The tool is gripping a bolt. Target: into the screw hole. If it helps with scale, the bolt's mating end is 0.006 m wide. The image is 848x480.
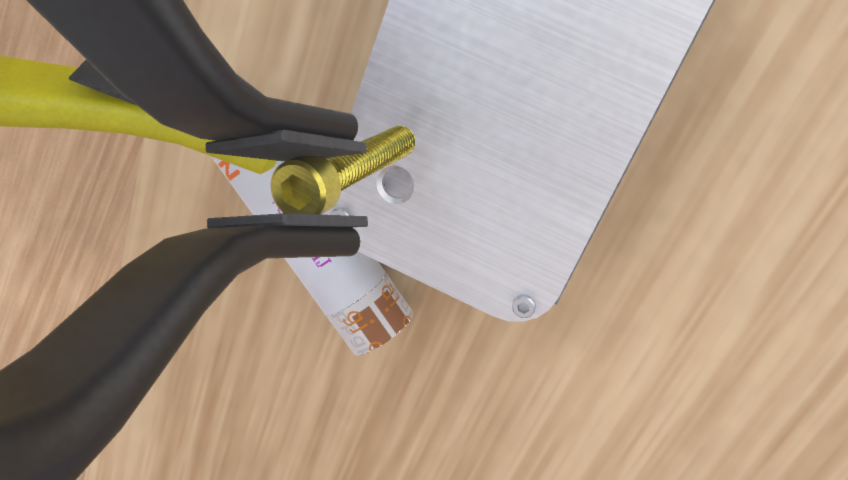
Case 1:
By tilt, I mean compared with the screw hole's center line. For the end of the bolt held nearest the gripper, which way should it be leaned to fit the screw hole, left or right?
right
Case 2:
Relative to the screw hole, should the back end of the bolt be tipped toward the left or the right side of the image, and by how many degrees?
Toward the right side, 6 degrees
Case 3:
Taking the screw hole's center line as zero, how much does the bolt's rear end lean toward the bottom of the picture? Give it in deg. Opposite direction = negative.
0
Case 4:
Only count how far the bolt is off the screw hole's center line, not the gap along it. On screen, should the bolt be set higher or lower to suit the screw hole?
lower
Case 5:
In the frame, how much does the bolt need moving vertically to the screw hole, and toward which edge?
11.1 mm, toward the bottom edge
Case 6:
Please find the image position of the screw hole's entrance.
[395, 184]
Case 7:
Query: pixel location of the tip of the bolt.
[401, 140]
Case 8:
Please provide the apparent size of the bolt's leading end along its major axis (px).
31 px
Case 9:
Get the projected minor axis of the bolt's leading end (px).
27 px
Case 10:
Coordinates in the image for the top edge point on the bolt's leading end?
[401, 125]
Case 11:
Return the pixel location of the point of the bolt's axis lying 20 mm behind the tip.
[354, 163]
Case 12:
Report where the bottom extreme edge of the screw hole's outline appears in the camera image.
[395, 199]
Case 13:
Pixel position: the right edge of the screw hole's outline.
[410, 186]
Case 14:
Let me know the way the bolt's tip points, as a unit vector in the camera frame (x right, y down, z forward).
[0.37, -0.32, 0.88]
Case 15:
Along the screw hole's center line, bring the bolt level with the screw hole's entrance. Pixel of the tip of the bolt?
[413, 132]
